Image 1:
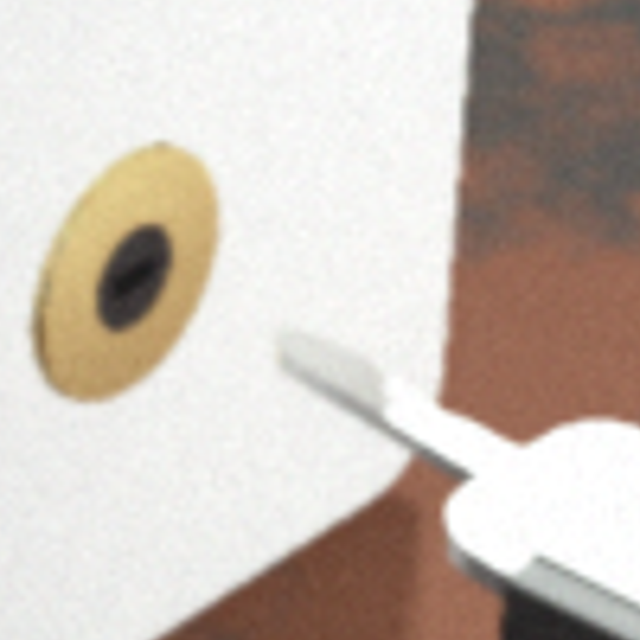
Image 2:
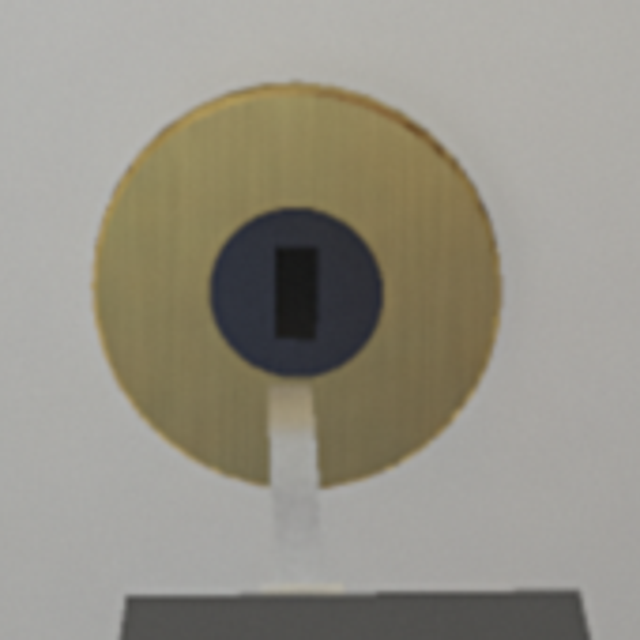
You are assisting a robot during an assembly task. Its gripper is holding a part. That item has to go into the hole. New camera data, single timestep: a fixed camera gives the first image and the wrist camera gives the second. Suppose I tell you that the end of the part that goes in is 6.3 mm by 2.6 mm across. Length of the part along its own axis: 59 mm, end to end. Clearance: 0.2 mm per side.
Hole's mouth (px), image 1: (134, 277)
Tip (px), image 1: (279, 336)
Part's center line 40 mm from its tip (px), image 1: (570, 512)
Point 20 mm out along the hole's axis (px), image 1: (282, 350)
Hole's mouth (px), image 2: (296, 292)
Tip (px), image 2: (290, 400)
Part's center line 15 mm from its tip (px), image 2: (297, 555)
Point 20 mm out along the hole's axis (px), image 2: (293, 437)
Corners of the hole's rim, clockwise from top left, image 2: (275, 245), (317, 246), (317, 339), (274, 338)
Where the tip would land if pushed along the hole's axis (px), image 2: (292, 272)
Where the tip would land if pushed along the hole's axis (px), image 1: (143, 270)
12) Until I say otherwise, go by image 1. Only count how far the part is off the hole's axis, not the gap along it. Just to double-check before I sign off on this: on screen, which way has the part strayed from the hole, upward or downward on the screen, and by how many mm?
Upward, 1.1 mm
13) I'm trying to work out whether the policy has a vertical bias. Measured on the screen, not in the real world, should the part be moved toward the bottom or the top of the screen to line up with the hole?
Bottom
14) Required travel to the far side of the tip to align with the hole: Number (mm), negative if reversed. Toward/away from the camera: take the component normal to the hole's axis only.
-1.0
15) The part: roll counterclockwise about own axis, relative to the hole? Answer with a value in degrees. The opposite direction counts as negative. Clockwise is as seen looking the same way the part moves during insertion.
2
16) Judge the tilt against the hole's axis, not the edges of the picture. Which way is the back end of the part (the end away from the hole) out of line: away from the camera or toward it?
Toward it
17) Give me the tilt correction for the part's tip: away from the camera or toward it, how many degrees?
Toward the camera, 2°
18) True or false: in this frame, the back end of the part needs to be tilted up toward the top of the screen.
True
